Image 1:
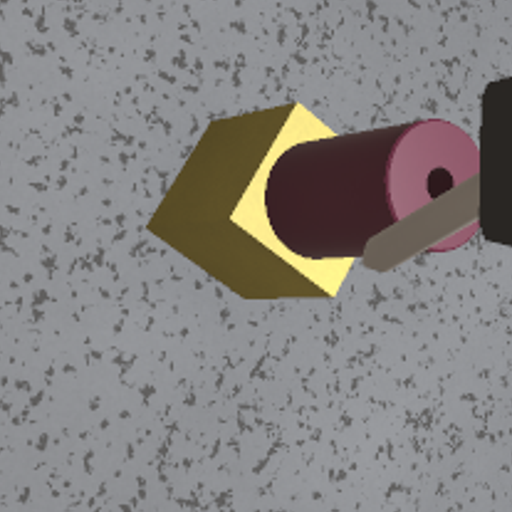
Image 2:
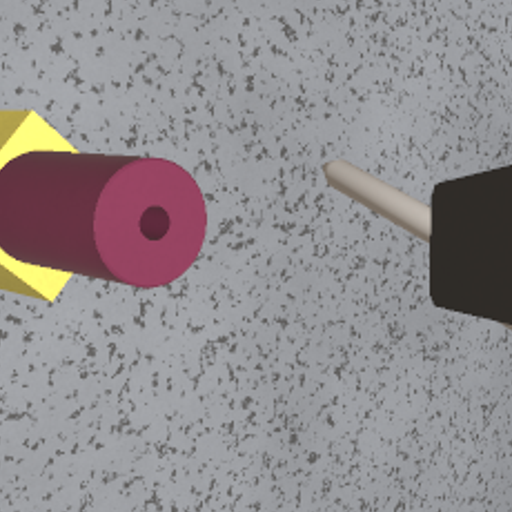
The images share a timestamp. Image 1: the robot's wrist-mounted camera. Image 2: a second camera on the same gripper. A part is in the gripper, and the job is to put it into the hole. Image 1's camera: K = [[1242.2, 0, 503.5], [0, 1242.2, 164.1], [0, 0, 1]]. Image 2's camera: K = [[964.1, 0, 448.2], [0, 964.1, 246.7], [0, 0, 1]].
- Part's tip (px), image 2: [326, 167]
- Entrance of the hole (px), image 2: [154, 223]
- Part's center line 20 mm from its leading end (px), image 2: [414, 216]
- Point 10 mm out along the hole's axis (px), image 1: [487, 179]
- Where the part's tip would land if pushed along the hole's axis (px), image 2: [275, 163]
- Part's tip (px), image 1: [367, 261]
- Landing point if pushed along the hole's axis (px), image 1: [312, 264]
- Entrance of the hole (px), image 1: [440, 184]
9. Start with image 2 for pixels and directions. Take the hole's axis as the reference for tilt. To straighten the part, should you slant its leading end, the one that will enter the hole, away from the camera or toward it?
toward
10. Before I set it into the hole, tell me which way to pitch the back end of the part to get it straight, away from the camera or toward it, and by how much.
Away from the camera by 2°
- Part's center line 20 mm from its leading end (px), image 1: [471, 200]
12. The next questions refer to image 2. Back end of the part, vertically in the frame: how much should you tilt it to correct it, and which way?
18°, up
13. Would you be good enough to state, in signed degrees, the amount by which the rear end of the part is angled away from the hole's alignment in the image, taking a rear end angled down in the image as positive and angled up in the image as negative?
+18°
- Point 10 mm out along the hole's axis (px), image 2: [197, 229]
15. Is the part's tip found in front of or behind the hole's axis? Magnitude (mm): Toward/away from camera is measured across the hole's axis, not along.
Behind, 22 mm
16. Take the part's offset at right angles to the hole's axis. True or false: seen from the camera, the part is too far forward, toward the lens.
False
